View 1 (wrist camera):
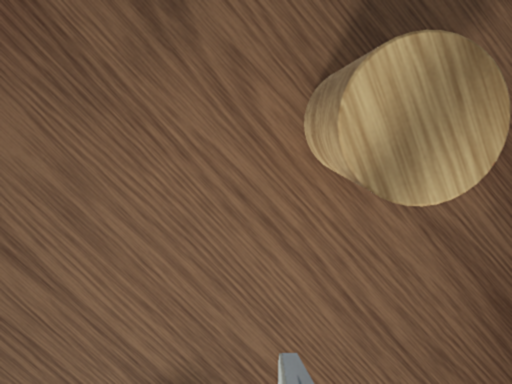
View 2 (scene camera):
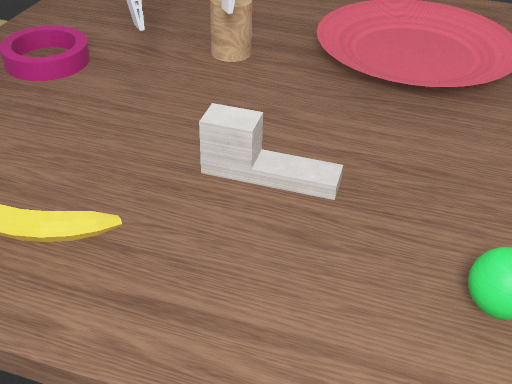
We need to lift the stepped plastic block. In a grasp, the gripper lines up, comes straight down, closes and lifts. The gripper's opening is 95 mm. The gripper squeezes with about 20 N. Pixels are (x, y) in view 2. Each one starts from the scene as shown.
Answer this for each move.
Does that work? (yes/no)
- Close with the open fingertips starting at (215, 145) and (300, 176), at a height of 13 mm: no
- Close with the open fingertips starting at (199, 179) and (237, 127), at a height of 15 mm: yes
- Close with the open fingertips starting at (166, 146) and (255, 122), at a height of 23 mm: no
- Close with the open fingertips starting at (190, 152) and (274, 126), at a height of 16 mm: no
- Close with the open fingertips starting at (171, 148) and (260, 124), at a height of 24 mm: no
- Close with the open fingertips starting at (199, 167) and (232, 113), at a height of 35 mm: yes
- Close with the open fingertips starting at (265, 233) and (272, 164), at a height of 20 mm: no
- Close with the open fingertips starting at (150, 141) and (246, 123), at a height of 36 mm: no
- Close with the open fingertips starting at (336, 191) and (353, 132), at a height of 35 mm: no
